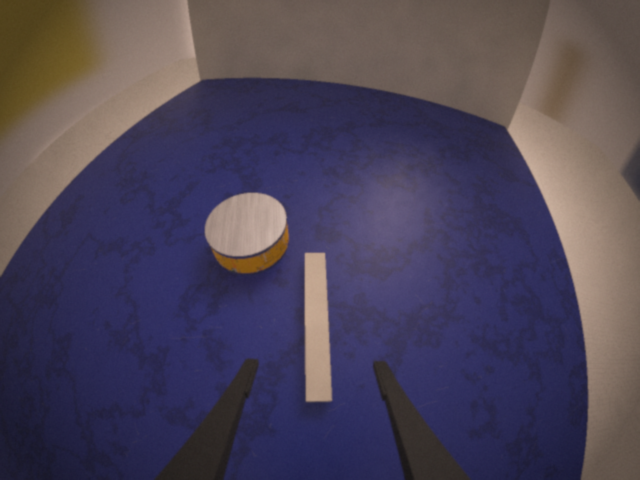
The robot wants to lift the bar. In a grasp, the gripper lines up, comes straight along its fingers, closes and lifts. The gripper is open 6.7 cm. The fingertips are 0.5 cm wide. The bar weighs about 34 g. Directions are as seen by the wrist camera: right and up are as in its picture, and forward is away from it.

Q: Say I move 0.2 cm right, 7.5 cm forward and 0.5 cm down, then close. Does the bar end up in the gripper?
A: Yes.

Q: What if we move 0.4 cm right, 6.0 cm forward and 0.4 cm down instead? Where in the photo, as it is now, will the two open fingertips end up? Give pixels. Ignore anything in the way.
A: [280, 333] and [363, 334]

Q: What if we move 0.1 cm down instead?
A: [258, 362] and [372, 364]

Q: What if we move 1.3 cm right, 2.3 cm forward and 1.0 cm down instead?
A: [285, 360] and [383, 360]

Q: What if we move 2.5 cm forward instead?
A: [267, 345] and [365, 347]

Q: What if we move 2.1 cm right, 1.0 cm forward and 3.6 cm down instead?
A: [297, 402] and [396, 399]

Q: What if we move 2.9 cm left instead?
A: [213, 357] and [323, 365]

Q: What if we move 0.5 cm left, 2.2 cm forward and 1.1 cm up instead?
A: [258, 331] and [360, 334]
